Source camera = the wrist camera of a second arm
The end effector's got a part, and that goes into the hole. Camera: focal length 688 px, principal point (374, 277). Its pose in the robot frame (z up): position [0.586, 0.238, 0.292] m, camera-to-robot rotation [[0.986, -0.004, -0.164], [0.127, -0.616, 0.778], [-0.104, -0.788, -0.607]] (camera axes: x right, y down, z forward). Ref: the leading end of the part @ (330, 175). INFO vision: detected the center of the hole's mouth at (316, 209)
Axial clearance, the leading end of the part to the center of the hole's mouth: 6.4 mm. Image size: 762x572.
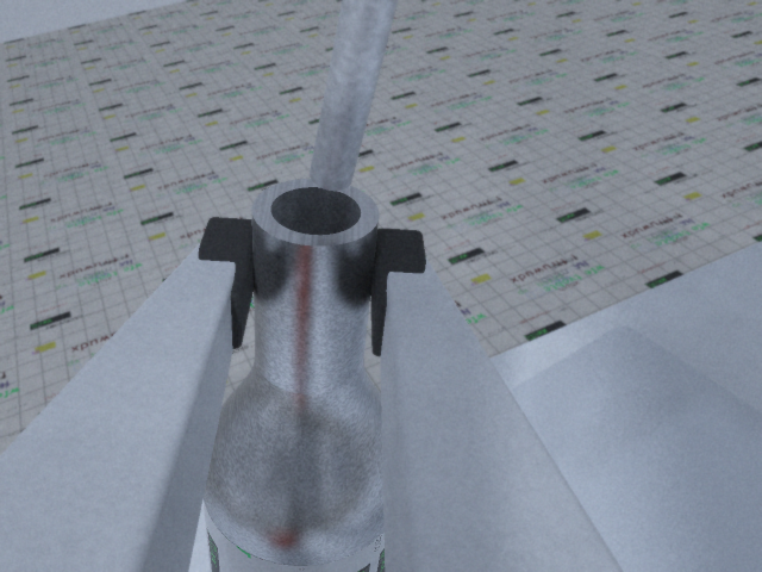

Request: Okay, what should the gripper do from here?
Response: Swing the part's rear end 7 deg to the left and 13 deg further from the camera, pivoting on its tip. Then slide it straight in.
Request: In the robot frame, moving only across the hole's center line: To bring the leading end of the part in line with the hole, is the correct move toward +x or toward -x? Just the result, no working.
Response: -x
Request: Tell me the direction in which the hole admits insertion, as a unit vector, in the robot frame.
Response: [-0.19, -0.03, -0.98]
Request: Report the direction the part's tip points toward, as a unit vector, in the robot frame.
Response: [-0.33, 0.17, -0.93]
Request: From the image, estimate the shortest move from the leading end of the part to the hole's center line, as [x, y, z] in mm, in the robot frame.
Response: [-2.0, 0.1, 0.4]
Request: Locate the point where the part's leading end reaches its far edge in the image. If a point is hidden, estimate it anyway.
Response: (332, 161)
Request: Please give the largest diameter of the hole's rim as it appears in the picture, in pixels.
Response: 90 px
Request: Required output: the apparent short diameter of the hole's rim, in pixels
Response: 47 px
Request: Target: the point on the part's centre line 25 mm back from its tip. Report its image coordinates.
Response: (364, 25)
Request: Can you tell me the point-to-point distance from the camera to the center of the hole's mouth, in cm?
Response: 10.8 cm
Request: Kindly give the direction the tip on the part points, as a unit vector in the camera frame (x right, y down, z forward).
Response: [-0.21, 0.63, 0.75]
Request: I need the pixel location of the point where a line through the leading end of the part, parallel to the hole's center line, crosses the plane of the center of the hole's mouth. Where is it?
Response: (328, 212)
